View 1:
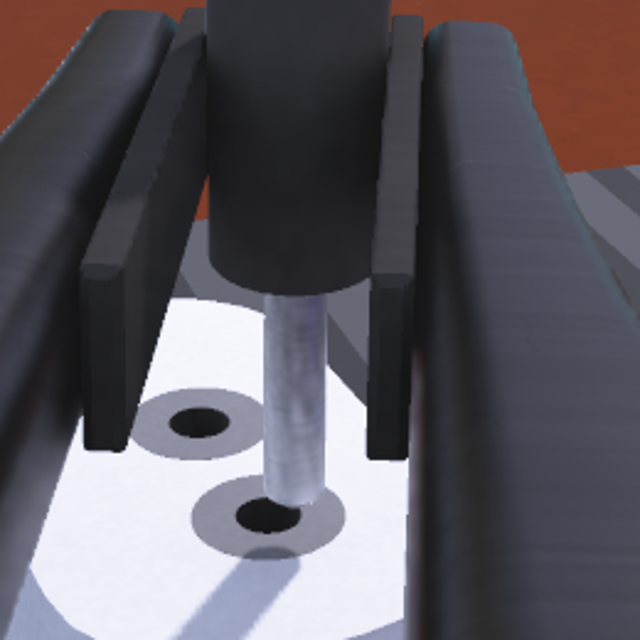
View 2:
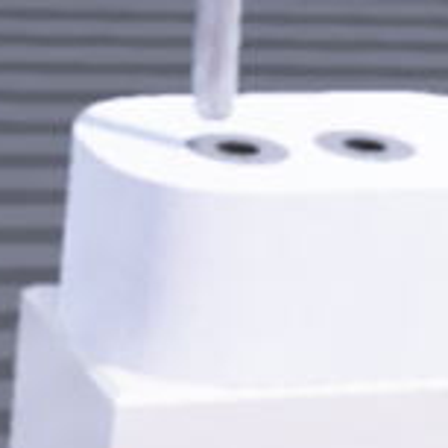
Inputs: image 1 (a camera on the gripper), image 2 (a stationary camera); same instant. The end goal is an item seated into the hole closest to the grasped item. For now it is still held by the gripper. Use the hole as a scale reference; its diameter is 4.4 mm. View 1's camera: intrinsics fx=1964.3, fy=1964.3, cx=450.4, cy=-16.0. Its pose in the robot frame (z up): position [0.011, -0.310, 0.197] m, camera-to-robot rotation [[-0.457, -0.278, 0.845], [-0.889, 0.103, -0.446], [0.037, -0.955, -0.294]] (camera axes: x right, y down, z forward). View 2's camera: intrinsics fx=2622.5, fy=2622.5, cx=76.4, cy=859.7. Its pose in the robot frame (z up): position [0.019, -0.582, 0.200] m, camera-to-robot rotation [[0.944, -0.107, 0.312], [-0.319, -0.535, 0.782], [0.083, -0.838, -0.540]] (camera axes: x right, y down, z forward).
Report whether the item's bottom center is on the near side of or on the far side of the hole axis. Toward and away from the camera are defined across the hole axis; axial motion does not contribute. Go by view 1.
near side

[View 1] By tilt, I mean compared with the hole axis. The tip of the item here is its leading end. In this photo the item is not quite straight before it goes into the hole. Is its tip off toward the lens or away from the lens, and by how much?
Away from the lens, 4°

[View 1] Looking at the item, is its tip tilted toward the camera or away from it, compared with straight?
away

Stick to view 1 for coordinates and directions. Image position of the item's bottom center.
(294, 495)

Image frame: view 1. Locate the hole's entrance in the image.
(268, 515)

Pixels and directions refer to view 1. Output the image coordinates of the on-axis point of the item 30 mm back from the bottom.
(298, 75)

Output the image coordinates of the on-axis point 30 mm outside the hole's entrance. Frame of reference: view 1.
(273, 97)

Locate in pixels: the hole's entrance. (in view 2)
(237, 148)

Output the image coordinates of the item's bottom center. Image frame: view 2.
(213, 117)

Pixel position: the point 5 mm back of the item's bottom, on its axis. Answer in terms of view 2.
(215, 64)

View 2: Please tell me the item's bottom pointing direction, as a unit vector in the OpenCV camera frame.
[-0.02, 0.85, 0.53]

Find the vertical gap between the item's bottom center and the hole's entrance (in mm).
3.2 mm

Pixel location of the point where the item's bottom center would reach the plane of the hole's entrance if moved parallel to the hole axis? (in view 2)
(209, 151)

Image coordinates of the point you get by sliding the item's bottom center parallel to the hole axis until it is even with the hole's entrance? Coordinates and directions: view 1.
(293, 538)

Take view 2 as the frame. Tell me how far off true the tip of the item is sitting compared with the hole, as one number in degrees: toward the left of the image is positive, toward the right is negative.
-4°
